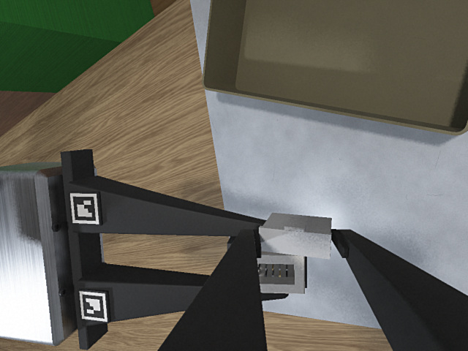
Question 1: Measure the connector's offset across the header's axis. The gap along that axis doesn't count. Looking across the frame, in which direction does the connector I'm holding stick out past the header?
To the right.

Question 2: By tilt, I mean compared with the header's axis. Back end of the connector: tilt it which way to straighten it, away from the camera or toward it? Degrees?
Toward the camera, 3°

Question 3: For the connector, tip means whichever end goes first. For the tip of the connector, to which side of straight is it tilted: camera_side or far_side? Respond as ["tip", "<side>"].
["tip", "camera_side"]

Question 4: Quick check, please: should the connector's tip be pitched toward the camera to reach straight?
No

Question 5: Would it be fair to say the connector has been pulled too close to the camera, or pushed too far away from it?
pulled

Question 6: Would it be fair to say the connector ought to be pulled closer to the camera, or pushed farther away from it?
pushed

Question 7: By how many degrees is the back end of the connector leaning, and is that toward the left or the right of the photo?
10°, toward the left.

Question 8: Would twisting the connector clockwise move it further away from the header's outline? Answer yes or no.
Yes

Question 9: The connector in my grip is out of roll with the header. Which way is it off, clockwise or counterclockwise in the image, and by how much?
Clockwise, by 3°.
